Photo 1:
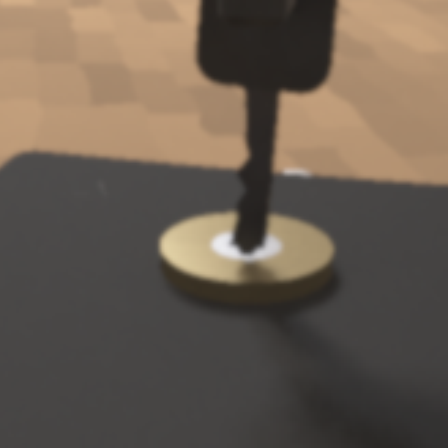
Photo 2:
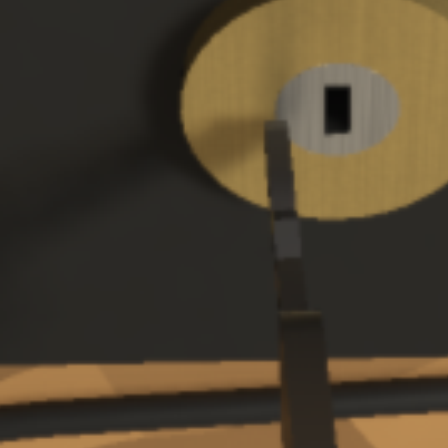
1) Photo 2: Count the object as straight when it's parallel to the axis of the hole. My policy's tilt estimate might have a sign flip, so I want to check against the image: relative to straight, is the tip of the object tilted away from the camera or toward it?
The tip is tilted toward the camera.
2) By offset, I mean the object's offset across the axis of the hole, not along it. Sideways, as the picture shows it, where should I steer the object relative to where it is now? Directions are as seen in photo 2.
Further right
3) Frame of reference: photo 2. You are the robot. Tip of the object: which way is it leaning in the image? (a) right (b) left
b
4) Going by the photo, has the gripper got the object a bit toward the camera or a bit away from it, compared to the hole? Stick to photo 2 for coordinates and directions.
A bit away from the camera, 1 mm.
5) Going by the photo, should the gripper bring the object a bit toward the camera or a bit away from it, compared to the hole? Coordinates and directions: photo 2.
A bit toward the camera, 1 mm.
